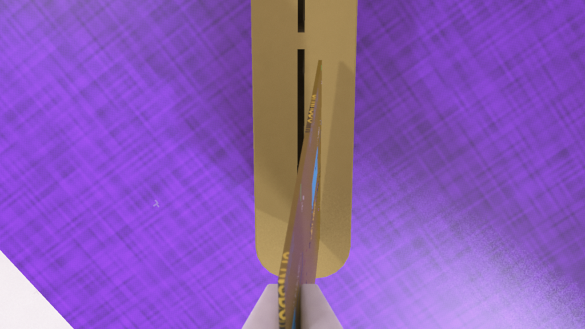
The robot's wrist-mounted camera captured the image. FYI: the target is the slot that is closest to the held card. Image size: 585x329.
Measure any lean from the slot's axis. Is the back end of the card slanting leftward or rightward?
It slants leftward.
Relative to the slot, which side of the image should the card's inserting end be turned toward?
Left
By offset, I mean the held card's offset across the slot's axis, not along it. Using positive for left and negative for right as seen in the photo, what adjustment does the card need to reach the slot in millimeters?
+4.9 mm
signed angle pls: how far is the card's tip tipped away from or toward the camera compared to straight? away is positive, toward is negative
-12°
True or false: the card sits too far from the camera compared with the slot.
True
